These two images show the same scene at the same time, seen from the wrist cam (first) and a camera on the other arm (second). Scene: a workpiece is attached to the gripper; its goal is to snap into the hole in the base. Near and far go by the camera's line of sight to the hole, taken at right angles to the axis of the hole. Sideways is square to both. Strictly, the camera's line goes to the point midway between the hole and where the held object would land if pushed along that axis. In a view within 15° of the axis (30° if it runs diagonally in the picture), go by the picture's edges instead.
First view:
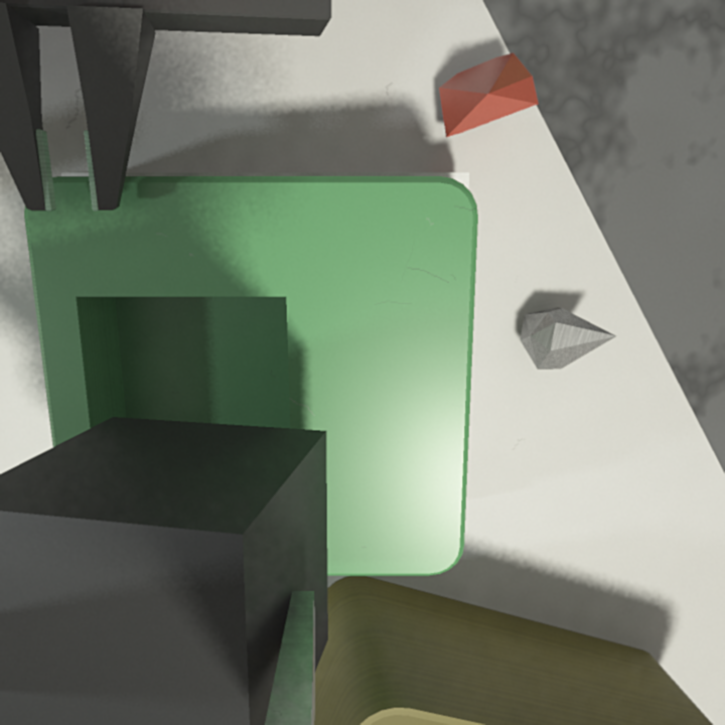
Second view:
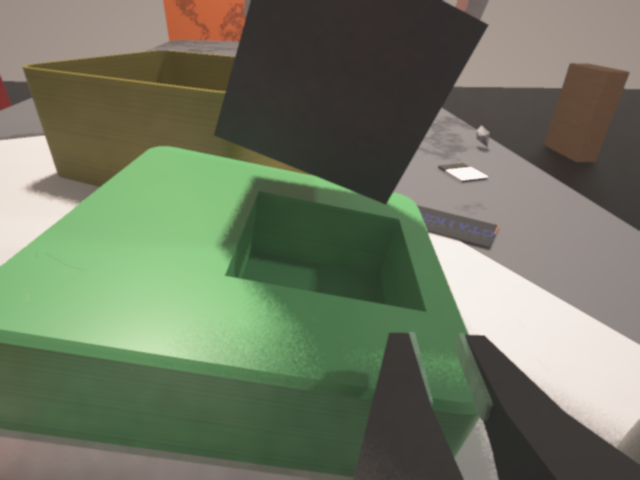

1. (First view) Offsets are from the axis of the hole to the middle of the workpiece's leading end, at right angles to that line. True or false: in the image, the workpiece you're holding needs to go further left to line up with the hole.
True
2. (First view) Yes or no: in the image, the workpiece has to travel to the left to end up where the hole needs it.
Yes
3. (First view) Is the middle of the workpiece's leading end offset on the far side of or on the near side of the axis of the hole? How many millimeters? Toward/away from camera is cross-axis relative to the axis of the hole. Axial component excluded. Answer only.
17.8 mm to the far side
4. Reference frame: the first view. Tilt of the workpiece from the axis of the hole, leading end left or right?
Right
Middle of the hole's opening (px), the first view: (188,397)
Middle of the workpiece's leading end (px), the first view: (220,528)
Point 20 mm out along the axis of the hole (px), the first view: (168,419)
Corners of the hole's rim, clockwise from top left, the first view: (75,296), (286,296), (292,490), (96,490)
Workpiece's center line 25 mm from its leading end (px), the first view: (178,576)
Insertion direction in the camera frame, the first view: [0.00, -0.25, 0.97]
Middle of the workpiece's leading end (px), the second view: (309,140)
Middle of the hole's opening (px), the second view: (329,241)
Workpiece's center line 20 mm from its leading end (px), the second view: (330,90)
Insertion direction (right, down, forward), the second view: [-0.21, 0.84, 0.50]
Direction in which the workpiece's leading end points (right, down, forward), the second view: [-0.39, 0.77, 0.51]
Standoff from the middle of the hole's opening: 25.1 mm
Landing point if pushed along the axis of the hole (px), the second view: (298,199)
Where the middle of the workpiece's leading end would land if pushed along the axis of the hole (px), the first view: (237,488)
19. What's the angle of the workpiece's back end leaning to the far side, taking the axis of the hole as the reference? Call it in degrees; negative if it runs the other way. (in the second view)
-2
